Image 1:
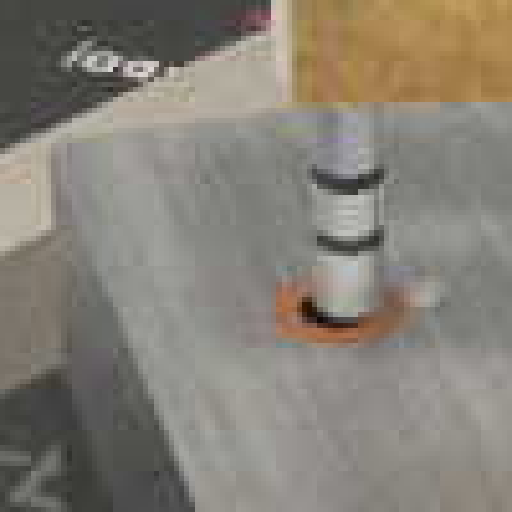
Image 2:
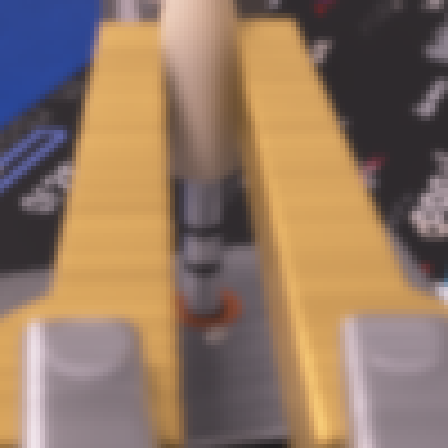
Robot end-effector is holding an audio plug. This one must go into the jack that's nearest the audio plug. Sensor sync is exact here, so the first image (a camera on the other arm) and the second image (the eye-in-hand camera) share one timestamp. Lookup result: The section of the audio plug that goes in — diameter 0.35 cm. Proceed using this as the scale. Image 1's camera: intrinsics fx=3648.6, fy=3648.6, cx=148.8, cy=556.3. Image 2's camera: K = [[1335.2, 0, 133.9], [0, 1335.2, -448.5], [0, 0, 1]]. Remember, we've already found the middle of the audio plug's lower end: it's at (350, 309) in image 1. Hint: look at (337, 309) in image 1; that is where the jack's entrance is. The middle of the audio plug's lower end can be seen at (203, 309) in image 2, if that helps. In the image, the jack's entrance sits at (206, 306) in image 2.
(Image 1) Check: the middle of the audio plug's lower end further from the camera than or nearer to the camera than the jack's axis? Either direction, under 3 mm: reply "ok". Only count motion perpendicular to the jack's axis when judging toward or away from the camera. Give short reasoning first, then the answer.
Image 1: tip at (350, 309), jack at (337, 309)
Image 2: tip at (203, 309), jack at (206, 306)
Let g be the gap along the axis, d the offset away from image 1's camera, and s the offset to the right in image 1
s ≈ 0.7 mm
In image 1 it looks 0.0 mm out along the axis: 0.86 g + 0.51 d = 0.0
In image 2 it looks -0.3 mm across the axis (right is positive): 1.0 d - 0.02 s = -0.3
Solving: g = 0.2 mm, d = -0.3 mm
So: ok
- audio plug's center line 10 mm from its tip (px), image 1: (347, 136)
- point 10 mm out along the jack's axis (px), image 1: (334, 137)
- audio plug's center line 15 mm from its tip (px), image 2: (200, 152)
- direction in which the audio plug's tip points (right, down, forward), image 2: [0.02, 1.00, 0.02]
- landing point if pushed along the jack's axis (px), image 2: (203, 310)
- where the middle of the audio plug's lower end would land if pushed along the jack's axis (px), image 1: (350, 312)
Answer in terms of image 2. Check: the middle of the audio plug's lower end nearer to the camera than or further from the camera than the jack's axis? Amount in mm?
0.7 mm nearer
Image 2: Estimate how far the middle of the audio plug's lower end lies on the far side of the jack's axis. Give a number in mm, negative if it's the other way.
-0.7
